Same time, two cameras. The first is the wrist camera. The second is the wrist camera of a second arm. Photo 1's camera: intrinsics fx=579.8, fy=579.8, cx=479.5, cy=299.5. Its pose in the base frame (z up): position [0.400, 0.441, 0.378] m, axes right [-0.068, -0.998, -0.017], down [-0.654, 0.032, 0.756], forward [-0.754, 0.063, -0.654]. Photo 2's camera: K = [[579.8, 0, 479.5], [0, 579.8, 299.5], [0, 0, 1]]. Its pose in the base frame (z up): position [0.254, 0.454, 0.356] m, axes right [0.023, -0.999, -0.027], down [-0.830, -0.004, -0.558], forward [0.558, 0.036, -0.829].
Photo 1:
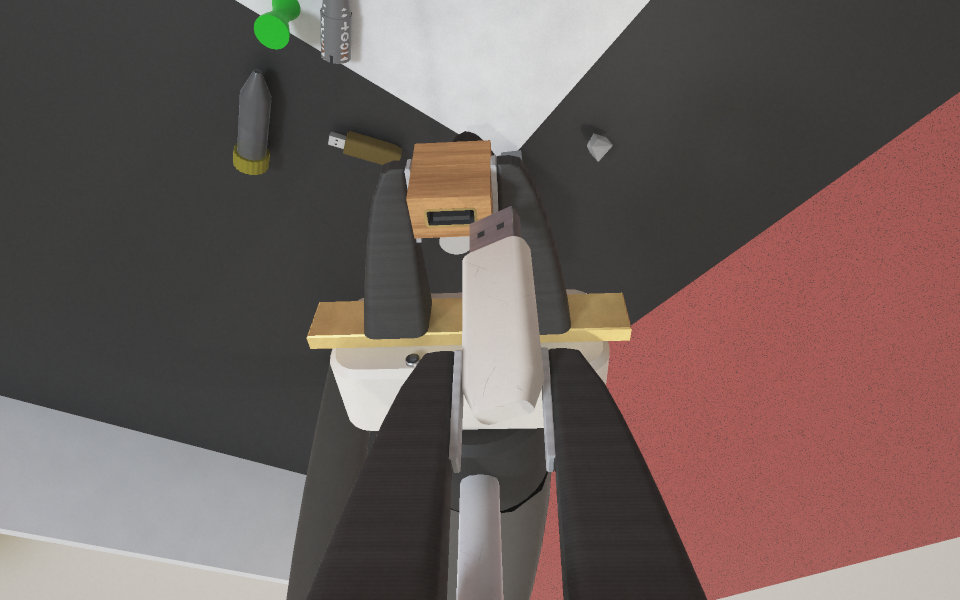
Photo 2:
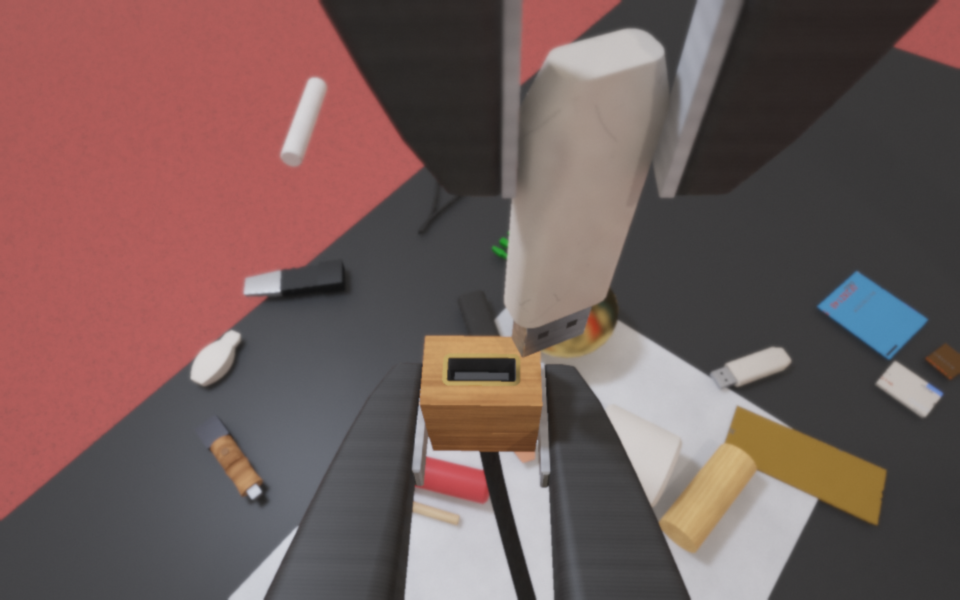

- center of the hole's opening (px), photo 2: [481, 369]
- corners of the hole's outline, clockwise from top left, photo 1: [426, 211], [473, 209], [475, 223], [428, 225]
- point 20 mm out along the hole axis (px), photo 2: [478, 309]
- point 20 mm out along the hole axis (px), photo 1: [446, 274]
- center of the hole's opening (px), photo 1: [450, 217]
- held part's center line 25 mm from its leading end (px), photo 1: [498, 296]
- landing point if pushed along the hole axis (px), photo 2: [545, 352]
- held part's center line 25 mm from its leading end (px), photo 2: [566, 244]
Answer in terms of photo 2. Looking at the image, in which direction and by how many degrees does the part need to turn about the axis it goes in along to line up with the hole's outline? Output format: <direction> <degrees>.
clockwise 26
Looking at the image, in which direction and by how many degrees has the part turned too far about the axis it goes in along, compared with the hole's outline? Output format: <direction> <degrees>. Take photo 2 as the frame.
counterclockwise 26
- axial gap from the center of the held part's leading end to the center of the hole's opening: 5.8 mm
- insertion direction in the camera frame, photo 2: [0.03, 0.55, 0.83]
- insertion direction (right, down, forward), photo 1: [0.02, -0.76, 0.65]
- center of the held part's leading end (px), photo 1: [494, 220]
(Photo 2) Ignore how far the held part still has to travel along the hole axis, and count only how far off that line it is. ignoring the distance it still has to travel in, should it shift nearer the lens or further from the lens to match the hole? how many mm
nearer the lens, 4.2 mm
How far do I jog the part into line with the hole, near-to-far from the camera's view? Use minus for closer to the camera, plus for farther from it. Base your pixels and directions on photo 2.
-4.2 mm
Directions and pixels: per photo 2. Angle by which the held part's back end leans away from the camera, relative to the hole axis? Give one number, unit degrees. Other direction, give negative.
0
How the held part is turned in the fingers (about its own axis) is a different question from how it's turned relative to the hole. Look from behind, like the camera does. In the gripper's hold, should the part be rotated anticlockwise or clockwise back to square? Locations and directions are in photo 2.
It should be rotated clockwise by 26 degrees.
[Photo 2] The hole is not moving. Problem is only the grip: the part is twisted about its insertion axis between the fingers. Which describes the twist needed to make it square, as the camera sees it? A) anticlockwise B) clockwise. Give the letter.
B
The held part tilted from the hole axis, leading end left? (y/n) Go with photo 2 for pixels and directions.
yes
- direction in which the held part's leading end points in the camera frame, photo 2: [-0.01, 0.55, 0.83]
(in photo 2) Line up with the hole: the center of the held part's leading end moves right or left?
left
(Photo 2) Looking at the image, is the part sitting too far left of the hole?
No
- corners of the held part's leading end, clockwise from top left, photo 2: [510, 337], [571, 313], [584, 334], [522, 359]
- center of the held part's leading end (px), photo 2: [547, 335]
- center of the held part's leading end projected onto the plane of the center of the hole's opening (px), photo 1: [494, 205]
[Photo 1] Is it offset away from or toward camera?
Toward
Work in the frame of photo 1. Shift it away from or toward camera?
Away
